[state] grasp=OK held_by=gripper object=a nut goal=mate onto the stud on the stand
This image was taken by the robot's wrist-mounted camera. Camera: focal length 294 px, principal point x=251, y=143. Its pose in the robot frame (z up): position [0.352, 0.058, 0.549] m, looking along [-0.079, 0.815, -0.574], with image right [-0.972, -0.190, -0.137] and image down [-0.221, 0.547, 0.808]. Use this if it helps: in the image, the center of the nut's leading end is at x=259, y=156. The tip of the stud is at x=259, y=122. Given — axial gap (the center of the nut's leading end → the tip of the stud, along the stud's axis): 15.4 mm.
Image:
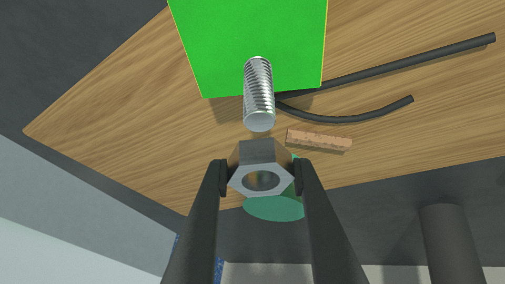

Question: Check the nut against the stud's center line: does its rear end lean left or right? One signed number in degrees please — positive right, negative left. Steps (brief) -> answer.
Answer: Leading end at x=259, y=156
10 mm back along its center line: x=260, y=174
If it were straight, that would be at x=259, y=175
The difference has a component of 0.5 px right
At about 2.28 px/mm, that's 0.5 / 2.28 = 0.2 mm
Its rear end leans asin(0.2 / 10) = 1° that way, so its leading end points left
So: 1
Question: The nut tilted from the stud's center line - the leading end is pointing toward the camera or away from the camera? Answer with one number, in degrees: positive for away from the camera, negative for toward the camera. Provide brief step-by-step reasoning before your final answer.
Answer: If it were straight, the nut would be seen about 56° from end-on
It's seen about 53° from end-on
Its rear end leans 56 - 53 = 3° toward the camera, so its leading end points away from the camera
So: 3
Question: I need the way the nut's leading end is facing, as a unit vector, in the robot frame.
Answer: [0.15, 0.11, -0.98]
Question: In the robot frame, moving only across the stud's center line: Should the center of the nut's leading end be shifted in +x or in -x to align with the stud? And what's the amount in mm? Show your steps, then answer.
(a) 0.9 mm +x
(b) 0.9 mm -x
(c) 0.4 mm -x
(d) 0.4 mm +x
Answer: Move right ≈ 0.5 mm, along [-0.96, -0.23, -0.14]
Move away from the camera ≈ -5.8 mm, along [-0.23, 0.97, 0.01]
x: 0.5 × -0.96 + -5.8 × -0.23 = 0.9 mm
So: a
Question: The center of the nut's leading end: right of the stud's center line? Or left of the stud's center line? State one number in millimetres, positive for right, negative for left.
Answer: -0.5
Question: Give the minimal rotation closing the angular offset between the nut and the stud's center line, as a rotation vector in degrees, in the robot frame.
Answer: [-4, 1, 0]
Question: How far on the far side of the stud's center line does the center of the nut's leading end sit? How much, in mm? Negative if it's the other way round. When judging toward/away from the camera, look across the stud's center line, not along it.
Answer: 5.8
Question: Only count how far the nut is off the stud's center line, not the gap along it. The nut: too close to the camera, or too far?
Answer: Too far
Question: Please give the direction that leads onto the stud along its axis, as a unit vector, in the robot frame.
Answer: [0.14, 0.05, -0.99]
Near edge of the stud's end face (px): x=259, y=112
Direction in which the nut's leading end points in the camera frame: [-0.03, -0.77, 0.64]
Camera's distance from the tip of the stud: 14.0 cm
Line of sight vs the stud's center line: 49 deg
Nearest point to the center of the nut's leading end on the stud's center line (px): x=260, y=149
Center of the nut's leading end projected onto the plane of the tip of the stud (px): x=258, y=130
